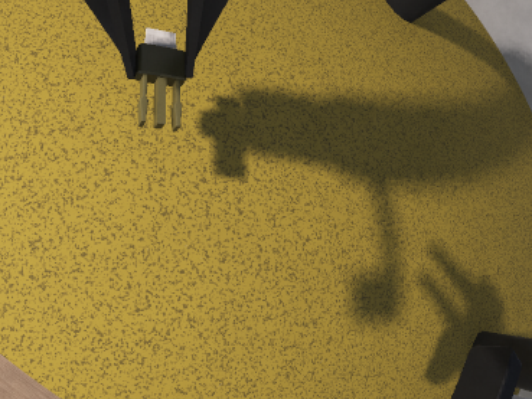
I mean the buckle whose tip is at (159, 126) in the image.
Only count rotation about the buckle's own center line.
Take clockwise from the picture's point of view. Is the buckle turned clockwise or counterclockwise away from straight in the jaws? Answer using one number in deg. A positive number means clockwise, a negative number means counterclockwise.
+18.7
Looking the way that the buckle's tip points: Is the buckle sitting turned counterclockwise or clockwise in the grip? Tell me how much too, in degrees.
counterclockwise, 18.7°
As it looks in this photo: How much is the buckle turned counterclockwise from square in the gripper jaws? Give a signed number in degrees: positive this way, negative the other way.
-18.7
